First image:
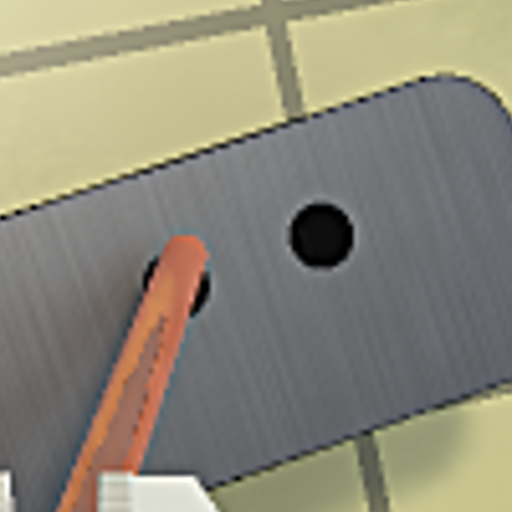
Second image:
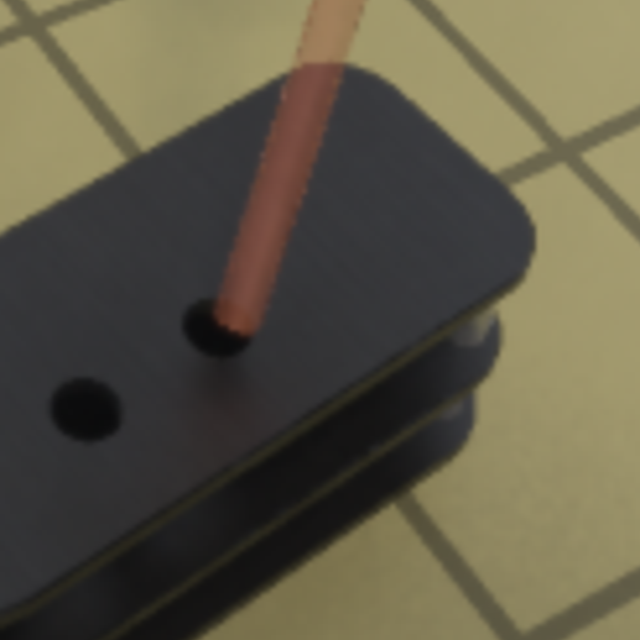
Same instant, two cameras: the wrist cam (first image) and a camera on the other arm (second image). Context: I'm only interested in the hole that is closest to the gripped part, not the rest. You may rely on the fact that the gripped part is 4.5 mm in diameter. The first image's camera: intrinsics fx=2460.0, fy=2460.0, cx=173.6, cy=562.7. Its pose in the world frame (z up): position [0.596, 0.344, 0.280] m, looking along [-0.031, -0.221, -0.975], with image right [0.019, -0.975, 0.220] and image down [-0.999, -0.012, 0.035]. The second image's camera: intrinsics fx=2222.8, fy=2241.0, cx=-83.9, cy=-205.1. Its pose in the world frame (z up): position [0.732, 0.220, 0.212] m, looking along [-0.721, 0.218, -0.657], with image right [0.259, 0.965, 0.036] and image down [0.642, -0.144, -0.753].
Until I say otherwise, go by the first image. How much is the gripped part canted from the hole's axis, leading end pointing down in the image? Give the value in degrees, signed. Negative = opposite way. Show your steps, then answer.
Leading end at (184,256)
50 mm back along its center line: (136,387)
If it were straight, that would be at (322,202)
The difference has a component of 183.6 px down in the image
At about 12.32 px/mm, that's 183.6 / 12.32 = 14.9 mm
Its tail end leans asin(14.9 / 50) = 17° that way, so its leading end points up in the image
Answer: -17
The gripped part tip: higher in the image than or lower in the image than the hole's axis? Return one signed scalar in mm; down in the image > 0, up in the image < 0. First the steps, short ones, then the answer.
Leading end at (184,256), hole at (176,285)
Gap along the axis ≈ 4.8 mm
Pushed straight in, it lands at (174,260)
Its miss has a component of 25.3 px up in the image
Scale that way ≈ 9.76 px/mm
Offset = 25.3 / 9.76 = 2.6 mm
Answer: -2.6
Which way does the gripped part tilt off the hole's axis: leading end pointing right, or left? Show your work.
Leading end at (184,256)
50 mm back along its center line: (136,387)
If it were straight, that would be at (322,202)
The difference has a component of 172.4 px left
At about 11.92 px/mm, that's 172.4 / 11.92 = 14.5 mm
Its tail end leans asin(14.5 / 50) = 17° that way, so its leading end points right
Answer: right
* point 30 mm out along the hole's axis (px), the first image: (249,260)
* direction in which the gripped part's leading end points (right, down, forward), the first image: [0.08, -0.33, 0.94]
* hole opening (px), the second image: (217,327)
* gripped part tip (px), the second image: (236,318)
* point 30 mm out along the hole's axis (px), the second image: (260,123)
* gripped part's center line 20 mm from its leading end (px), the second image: (296,133)
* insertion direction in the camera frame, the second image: [-0.04, 0.75, 0.66]
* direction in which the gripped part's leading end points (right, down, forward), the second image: [-0.23, 0.92, 0.32]
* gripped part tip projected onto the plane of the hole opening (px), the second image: (230,348)
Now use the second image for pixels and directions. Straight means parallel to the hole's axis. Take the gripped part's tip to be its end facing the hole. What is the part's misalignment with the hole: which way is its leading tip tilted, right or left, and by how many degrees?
Left, 5 degrees
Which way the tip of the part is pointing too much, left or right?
It points too much to the left.
